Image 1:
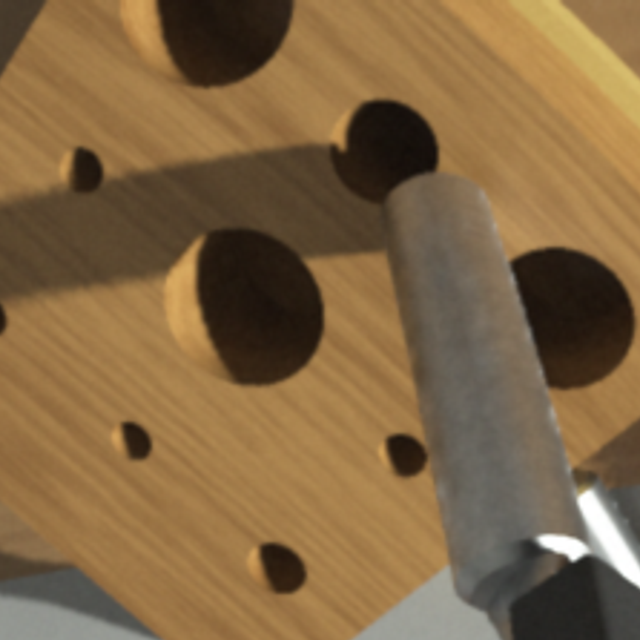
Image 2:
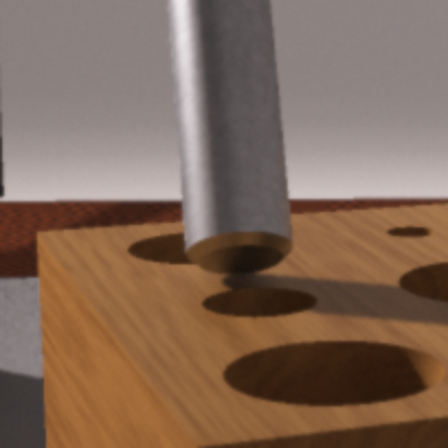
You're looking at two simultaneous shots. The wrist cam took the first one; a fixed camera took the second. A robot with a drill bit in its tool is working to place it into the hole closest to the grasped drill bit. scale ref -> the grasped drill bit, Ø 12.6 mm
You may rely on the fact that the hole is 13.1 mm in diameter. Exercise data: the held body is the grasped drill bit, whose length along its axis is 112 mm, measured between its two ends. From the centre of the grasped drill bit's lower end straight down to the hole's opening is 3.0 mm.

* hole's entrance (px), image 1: x=383, y=152
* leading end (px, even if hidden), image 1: x=432, y=208
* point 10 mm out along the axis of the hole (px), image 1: x=359, y=168
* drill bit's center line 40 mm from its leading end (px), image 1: x=505, y=489
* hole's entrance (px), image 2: x=260, y=302
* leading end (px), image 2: x=240, y=260
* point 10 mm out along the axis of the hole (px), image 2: x=258, y=217
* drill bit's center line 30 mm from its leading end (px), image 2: x=222, y=35
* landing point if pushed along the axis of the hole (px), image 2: x=241, y=284
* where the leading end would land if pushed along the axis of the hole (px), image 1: x=438, y=202

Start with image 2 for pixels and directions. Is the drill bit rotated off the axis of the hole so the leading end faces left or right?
right

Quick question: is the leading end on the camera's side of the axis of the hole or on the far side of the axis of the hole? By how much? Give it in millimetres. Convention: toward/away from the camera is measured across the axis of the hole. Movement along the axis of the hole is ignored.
far side, 8.4 mm

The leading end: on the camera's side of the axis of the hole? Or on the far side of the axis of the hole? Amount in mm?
far side, 8.4 mm

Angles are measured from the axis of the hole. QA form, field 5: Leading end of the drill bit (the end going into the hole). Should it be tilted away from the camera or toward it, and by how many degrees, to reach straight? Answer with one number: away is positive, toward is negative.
34°

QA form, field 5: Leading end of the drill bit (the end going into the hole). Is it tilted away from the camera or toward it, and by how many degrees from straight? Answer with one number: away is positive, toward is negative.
-34°

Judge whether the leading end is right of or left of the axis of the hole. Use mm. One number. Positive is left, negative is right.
2.1

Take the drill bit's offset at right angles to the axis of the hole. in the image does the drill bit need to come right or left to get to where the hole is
right
